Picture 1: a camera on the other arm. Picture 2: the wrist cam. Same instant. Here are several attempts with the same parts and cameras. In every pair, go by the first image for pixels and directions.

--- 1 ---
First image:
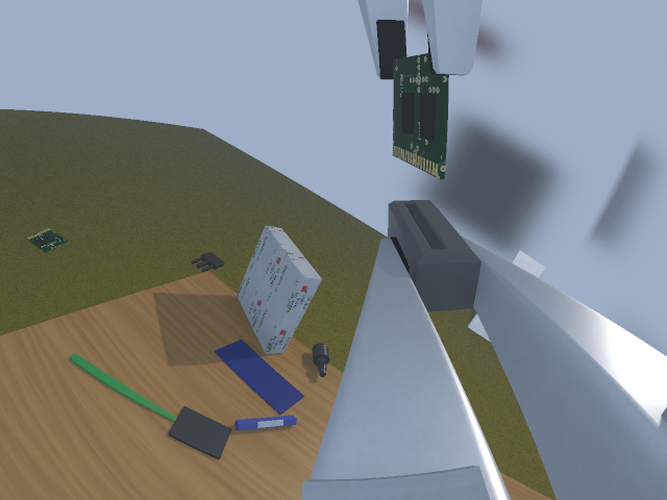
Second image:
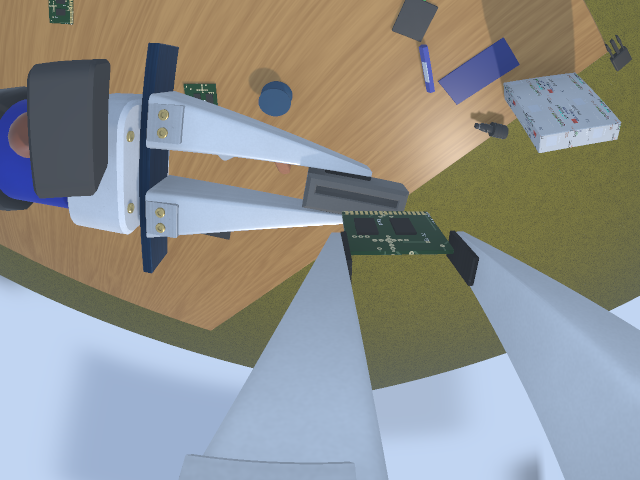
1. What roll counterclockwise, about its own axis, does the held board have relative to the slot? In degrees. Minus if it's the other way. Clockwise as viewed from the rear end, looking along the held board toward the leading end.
11
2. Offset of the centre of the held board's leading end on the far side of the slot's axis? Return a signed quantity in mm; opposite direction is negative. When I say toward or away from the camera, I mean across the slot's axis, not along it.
9.9
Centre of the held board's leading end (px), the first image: (415, 165)
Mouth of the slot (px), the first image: (421, 221)
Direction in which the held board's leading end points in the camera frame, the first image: [0.02, 0.90, 0.43]
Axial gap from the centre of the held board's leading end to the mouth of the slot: 15.1 mm

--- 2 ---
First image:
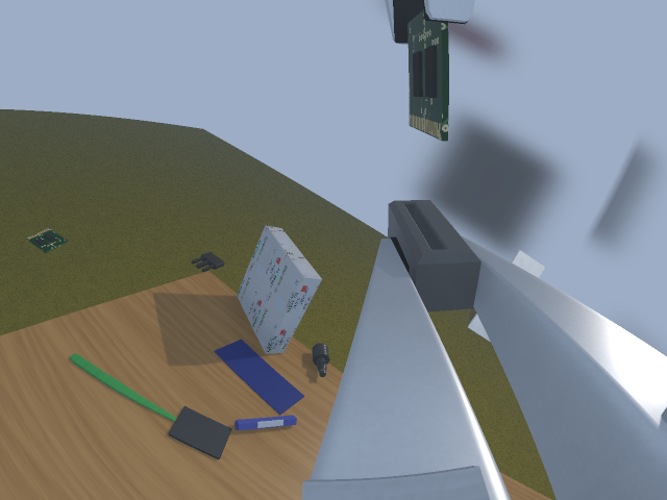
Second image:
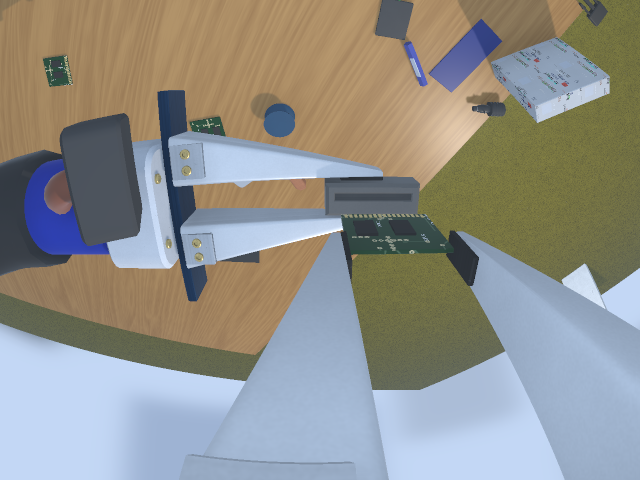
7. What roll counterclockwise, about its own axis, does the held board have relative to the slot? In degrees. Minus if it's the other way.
0
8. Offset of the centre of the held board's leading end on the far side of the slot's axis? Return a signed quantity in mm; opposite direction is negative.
0.0
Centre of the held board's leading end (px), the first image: (425, 132)
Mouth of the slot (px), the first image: (421, 221)
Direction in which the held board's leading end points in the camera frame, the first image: [0.04, 0.90, 0.42]
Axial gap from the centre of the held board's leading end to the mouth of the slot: 26.9 mm

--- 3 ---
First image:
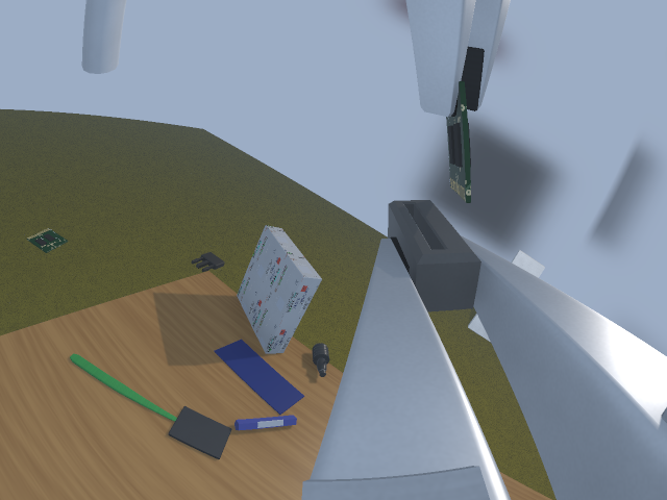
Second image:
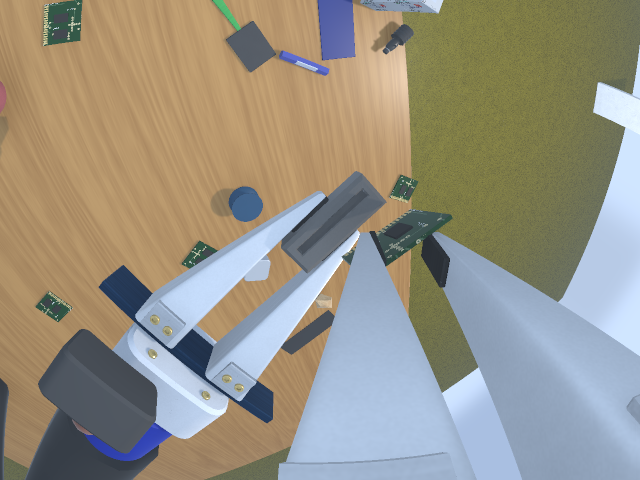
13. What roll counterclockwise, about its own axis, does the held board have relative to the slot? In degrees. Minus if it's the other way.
-11
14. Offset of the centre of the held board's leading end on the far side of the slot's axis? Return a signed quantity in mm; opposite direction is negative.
15.5
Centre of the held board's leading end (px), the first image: (459, 194)
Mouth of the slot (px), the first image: (421, 221)
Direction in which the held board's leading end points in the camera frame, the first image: [0.09, 0.96, 0.28]
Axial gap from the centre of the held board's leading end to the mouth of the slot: 5.3 mm
